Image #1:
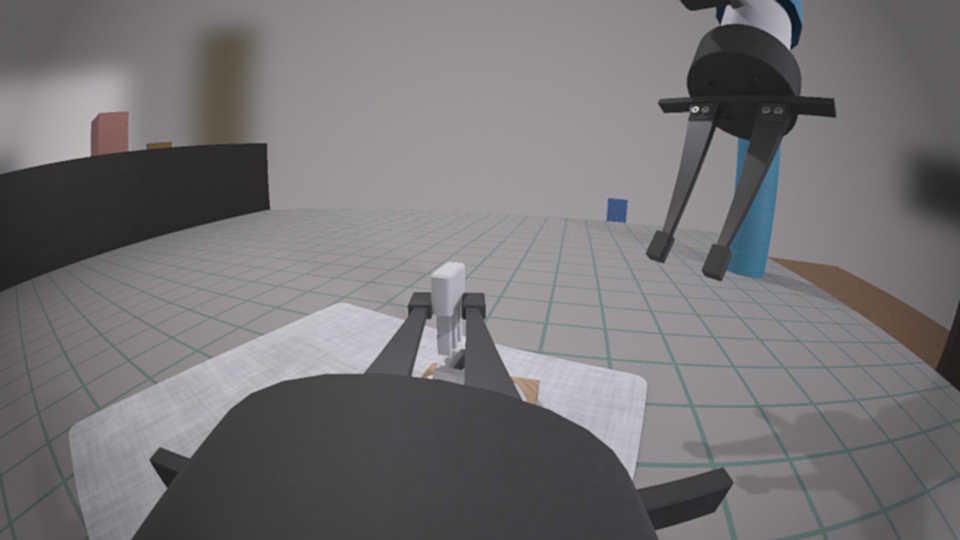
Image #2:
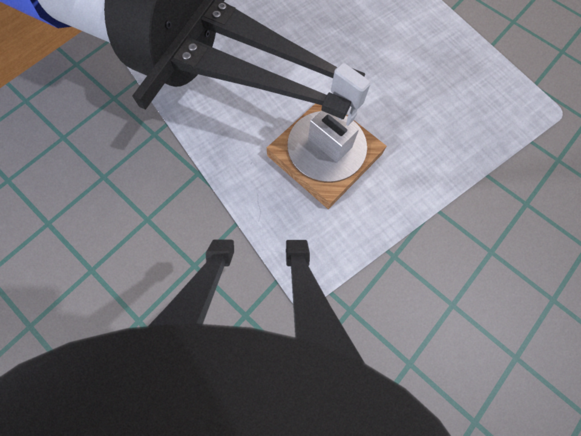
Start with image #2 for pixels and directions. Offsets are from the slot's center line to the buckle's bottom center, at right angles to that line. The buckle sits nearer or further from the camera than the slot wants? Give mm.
Further, 5.3 mm.
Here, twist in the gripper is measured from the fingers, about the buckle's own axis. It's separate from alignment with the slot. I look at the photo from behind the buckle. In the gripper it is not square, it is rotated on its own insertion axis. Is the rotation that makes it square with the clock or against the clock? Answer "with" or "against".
against
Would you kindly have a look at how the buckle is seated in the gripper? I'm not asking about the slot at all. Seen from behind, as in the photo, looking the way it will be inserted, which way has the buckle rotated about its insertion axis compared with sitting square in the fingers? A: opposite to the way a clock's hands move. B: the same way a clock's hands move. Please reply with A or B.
B
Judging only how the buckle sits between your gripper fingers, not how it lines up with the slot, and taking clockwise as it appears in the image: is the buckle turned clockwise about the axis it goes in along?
Yes
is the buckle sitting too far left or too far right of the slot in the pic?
too far right
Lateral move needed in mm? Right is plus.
-3.5 mm
